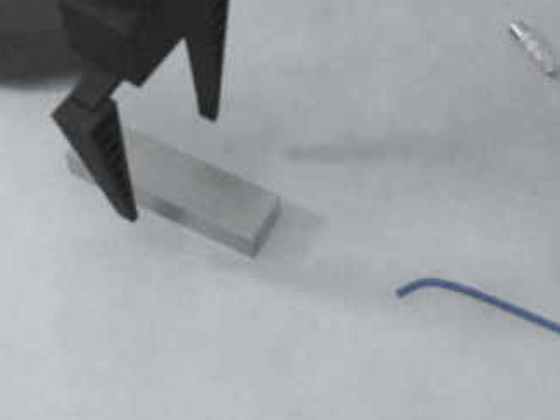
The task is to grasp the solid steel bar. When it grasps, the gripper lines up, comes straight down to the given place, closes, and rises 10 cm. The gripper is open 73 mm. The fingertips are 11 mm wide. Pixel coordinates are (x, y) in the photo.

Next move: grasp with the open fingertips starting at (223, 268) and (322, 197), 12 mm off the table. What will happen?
It slips out as the fingers close.
